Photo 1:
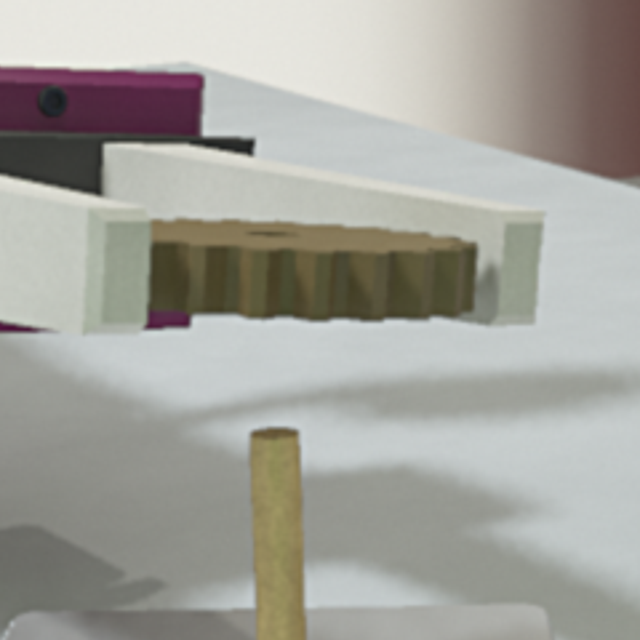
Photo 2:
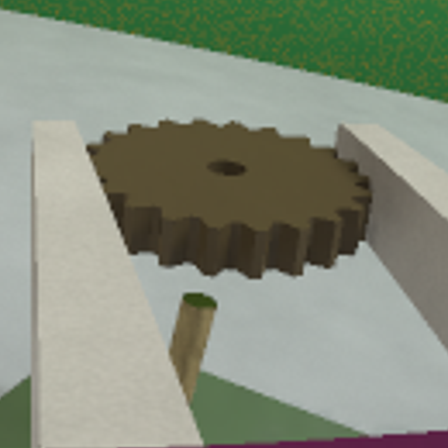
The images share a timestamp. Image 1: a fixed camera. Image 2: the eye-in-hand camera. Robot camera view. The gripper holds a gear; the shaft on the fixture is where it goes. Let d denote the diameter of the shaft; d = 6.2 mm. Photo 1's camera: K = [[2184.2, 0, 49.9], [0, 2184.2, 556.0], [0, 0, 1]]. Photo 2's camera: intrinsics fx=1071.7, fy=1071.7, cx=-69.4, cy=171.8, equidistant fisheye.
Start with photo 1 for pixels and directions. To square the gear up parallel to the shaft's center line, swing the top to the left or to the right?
left

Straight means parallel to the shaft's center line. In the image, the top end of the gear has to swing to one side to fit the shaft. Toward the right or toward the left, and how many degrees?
Toward the left, 5°

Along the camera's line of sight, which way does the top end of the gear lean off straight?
Away from the camera
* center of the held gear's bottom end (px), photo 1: [269, 298]
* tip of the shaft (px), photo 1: [274, 433]
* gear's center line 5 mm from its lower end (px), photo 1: [271, 256]
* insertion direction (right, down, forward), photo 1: [0.06, 0.95, 0.30]
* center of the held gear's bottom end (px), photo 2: [222, 211]
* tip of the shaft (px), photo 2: [199, 300]
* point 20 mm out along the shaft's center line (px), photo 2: [226, 190]
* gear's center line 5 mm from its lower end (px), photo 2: [225, 183]
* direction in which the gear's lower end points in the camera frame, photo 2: [0.00, 0.93, 0.37]
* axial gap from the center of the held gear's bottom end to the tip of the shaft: 16.4 mm
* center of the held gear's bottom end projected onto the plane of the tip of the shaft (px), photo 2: [199, 300]
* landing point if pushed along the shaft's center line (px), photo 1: [273, 432]
